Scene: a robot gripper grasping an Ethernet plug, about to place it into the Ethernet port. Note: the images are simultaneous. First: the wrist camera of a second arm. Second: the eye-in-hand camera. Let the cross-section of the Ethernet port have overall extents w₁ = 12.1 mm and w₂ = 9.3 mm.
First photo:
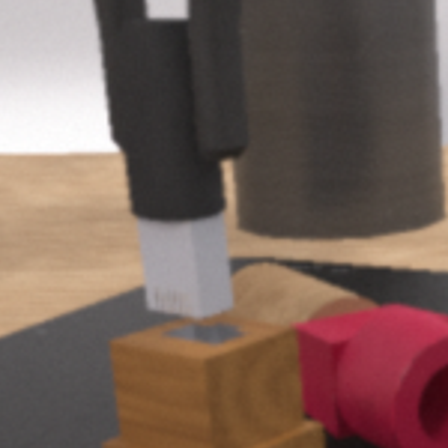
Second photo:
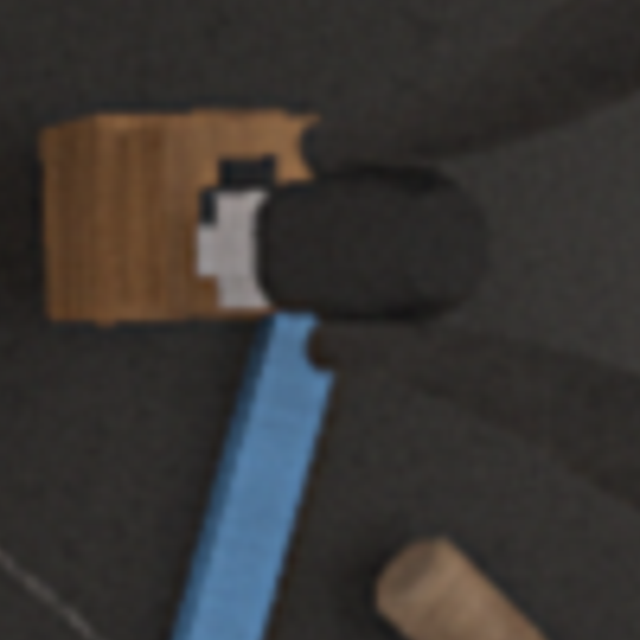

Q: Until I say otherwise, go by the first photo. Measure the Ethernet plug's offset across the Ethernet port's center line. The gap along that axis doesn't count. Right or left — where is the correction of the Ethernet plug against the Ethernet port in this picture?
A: Right
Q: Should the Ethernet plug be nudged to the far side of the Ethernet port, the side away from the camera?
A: No
